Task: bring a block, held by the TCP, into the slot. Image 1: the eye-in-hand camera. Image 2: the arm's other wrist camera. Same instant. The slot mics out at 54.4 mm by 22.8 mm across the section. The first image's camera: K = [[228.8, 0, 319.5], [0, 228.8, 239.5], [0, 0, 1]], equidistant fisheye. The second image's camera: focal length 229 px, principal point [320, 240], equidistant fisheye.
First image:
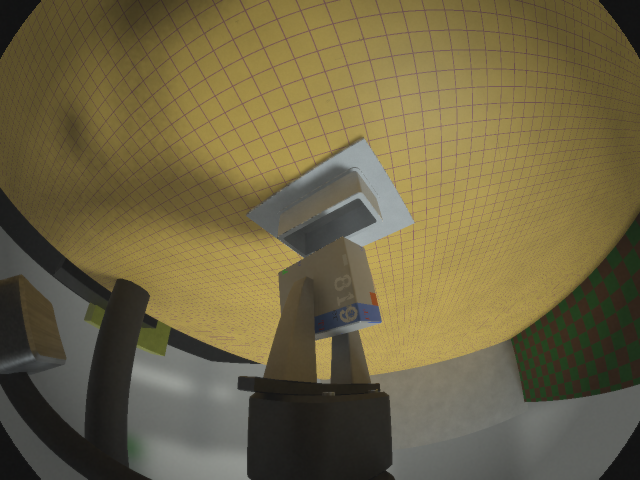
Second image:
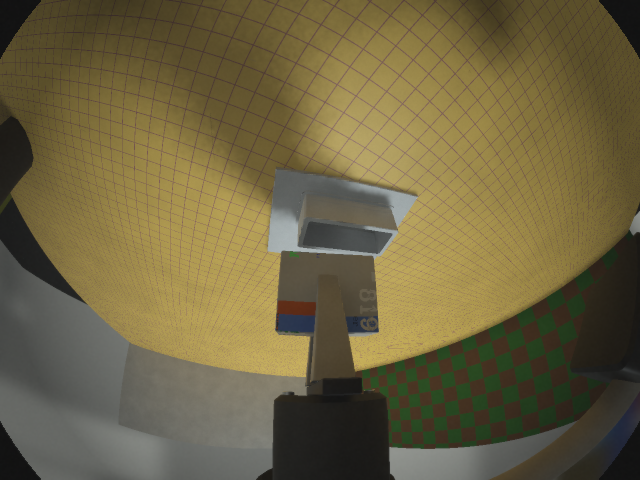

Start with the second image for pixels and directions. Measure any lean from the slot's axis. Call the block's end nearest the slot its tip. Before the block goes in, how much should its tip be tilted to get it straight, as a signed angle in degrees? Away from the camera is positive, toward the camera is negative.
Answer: +10.0°
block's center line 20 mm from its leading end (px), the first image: [323, 292]

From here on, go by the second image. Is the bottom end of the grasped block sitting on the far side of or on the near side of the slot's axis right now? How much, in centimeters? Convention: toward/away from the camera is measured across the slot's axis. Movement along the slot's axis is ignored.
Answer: far side, 0.23 cm

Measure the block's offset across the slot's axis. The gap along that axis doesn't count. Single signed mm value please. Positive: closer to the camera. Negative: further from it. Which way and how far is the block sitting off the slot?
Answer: -2.3
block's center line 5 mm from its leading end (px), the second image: [326, 268]
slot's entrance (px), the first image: [328, 230]
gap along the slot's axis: 1.30 cm
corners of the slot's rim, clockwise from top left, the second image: [308, 221], [393, 233], [378, 254], [302, 245]

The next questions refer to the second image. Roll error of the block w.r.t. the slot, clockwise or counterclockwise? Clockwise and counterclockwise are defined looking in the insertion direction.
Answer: counterclockwise
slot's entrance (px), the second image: [347, 239]
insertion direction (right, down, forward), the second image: [-0.03, -0.78, 0.62]
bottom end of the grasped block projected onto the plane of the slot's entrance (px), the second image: [325, 243]
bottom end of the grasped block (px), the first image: [318, 260]
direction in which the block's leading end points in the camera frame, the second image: [0.01, -0.88, 0.47]
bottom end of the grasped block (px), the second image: [326, 260]

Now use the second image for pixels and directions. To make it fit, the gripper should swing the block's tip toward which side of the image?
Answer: Left
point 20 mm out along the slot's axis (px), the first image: [330, 257]
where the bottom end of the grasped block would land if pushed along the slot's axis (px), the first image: [318, 244]

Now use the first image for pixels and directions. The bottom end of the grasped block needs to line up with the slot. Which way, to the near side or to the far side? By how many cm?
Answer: near side, 1.31 cm
